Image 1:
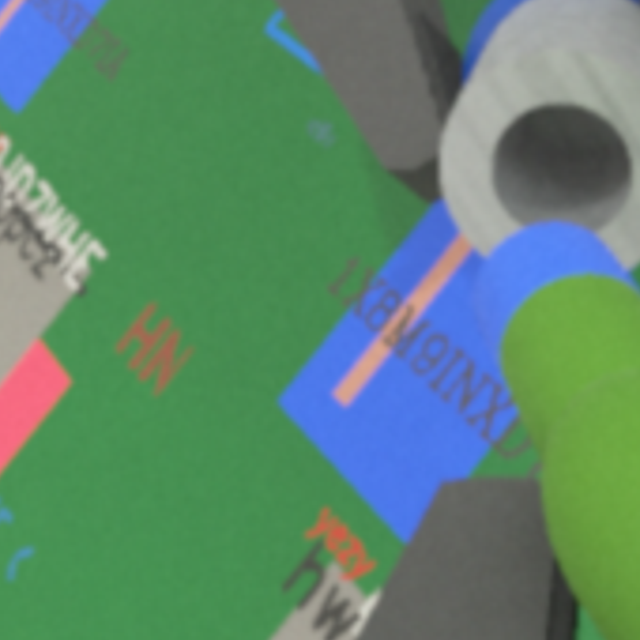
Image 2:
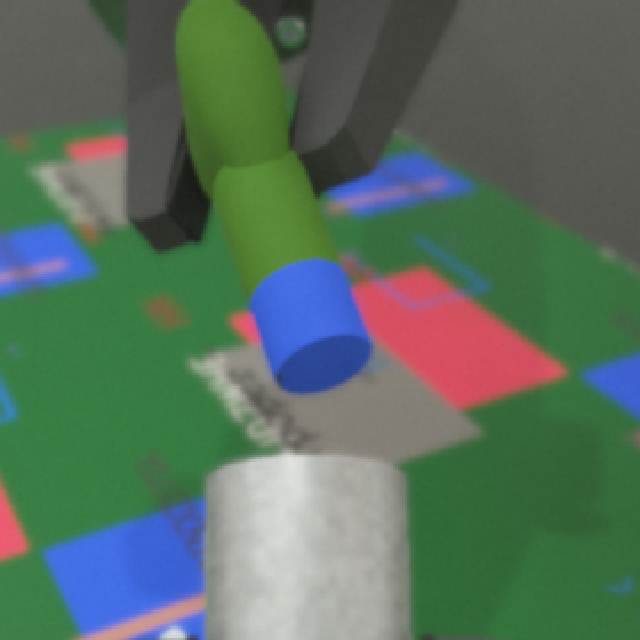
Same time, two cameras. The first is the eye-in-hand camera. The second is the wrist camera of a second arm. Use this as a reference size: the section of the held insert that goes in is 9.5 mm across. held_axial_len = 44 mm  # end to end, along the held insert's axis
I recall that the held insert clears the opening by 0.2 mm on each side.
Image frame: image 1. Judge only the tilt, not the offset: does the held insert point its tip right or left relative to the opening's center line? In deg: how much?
left, 18.5°

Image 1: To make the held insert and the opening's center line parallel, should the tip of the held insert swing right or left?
right

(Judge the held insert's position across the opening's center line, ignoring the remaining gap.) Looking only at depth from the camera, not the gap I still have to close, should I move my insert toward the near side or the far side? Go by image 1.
Toward the near side.

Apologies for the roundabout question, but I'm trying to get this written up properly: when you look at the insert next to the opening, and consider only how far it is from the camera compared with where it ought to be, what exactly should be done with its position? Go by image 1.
Move it closer to the camera
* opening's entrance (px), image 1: x=561, y=172
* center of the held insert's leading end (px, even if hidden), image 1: x=546, y=291
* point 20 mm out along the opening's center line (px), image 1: x=533, y=289
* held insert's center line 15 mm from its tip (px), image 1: x=612, y=403
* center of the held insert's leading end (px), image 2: x=324, y=366
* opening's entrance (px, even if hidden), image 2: x=304, y=482
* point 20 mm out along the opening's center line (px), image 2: x=301, y=265
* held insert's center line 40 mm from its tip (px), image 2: x=213, y=60
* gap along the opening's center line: 0.0117 m
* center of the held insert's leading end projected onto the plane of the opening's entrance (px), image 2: x=326, y=491
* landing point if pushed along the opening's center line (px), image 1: x=560, y=224
